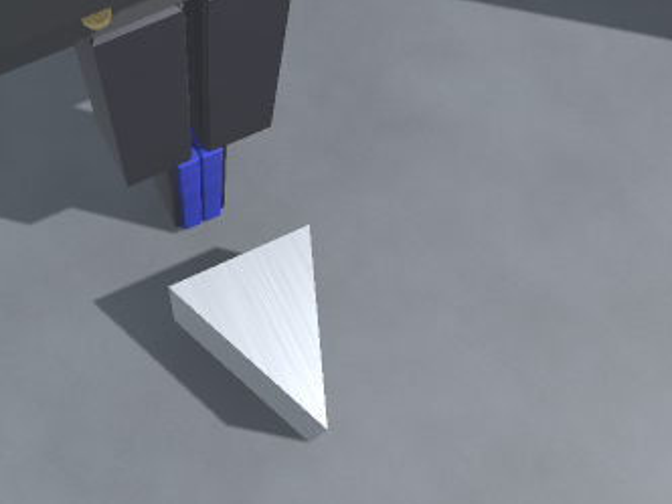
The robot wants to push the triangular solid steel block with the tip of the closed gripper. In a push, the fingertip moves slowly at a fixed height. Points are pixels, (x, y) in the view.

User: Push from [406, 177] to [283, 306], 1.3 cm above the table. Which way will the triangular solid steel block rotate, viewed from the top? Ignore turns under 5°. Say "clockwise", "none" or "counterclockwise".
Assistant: counterclockwise
